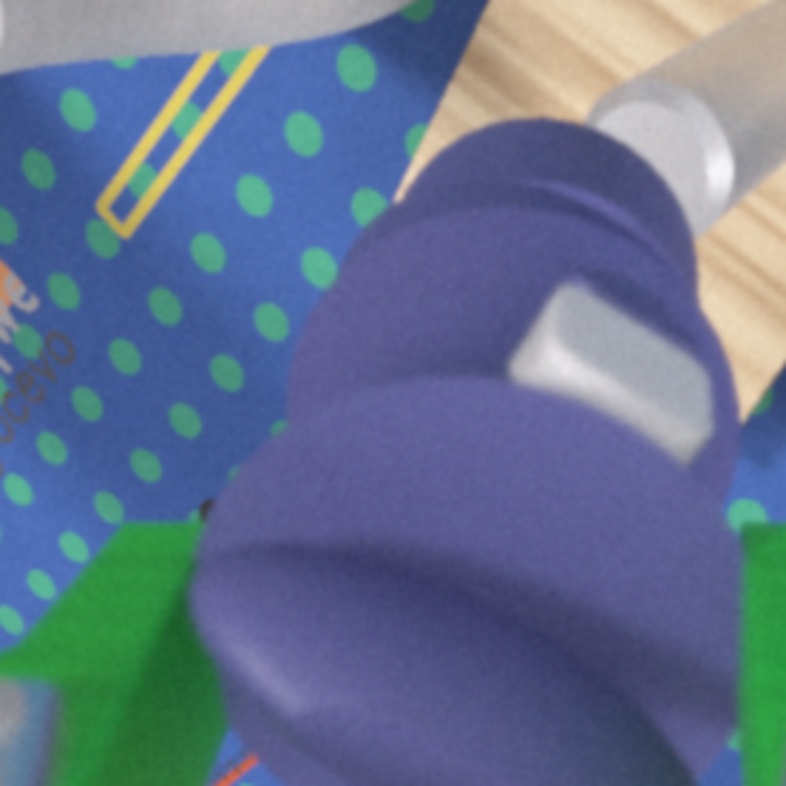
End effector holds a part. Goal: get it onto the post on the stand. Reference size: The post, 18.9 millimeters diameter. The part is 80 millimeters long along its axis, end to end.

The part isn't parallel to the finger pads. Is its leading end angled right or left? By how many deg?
0°

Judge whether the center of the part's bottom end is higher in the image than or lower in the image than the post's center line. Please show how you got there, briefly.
Leading end at (543, 275), post at (646, 170)
Gap along the axis ≈ 32.3 mm
Pushed straight on, it lands at (661, 187)
Its miss has a component of 15.0 px down in the image
Scale that way ≈ 8.97 px/mm
Offset = 15.0 / 8.97 = 1.7 mm
So: lower

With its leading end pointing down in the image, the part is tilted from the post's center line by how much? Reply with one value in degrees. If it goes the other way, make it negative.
-1

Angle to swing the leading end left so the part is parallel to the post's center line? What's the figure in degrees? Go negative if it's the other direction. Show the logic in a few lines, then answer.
Leading end at (543, 275)
50 mm back along its center line: (497, 525)
If it were straight, that would be at (255, 490)
The difference has a component of 222.2 px right
At about 12.62 px/mm, that's 222.2 / 12.62 = 17.6 mm
Its tail end leans asin(17.6 / 50) = 21° that way, so its leading end points left
So: -21

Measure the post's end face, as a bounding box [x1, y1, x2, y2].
[586, 102, 708, 236]

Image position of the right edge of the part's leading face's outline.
(698, 274)

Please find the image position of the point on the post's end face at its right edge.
(708, 177)

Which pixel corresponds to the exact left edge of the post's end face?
(585, 164)

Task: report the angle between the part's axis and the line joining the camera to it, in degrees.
20

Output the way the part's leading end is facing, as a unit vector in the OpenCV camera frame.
[0.00, -0.56, 0.83]

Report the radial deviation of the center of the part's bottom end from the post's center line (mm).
2.4
